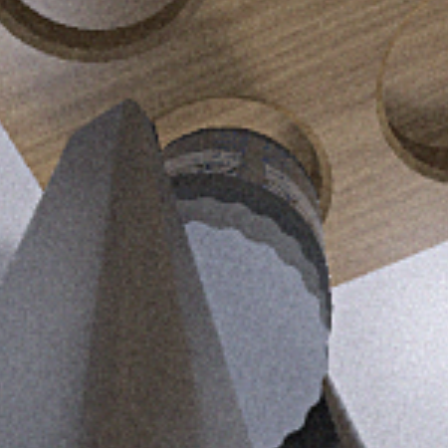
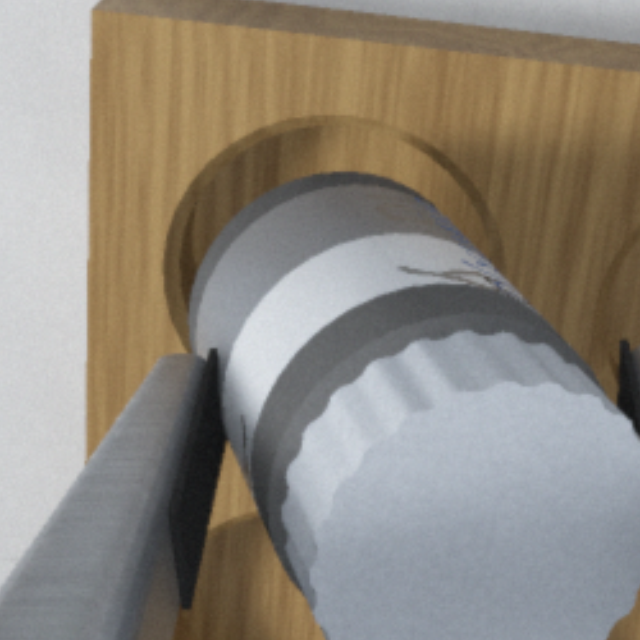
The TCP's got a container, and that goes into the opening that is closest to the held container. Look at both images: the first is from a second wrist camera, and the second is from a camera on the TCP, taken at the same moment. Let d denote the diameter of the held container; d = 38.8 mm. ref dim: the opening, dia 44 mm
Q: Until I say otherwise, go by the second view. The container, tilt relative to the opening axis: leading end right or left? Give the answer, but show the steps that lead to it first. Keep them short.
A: Leading end at x=330, y=306
50 mm back along its center line: x=448, y=485
If it were straight, that would be at x=297, y=493
The difference has a component of 148.6 px right
At about 9.54 px/mm, that's 148.6 / 9.54 = 15.6 mm
Its tail end leans asin(15.6 / 50) = 18° that way, so its leading end points left
Answer: Left
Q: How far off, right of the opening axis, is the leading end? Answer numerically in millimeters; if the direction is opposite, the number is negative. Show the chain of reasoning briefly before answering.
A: Leading end at x=330, y=306, opening at x=335, y=282
Gap along the axis ≈ 8.4 mm
Pushed straight in, it lands at x=334, y=282
Its miss has a component of 0.6 px left
Scale that way ≈ 7.2 px/mm
Offset = 0.6 / 7.2 = 0.1 mm
Answer: -0.1
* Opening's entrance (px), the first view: x=222, y=196
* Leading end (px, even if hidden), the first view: x=225, y=218
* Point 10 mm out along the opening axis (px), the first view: x=226, y=221
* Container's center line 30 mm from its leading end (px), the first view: x=212, y=268
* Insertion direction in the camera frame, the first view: [0.06, -0.47, 0.88]
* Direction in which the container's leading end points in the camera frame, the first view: [0.23, -0.20, 0.95]
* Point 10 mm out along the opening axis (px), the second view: x=330, y=311
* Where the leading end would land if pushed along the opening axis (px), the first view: x=222, y=196
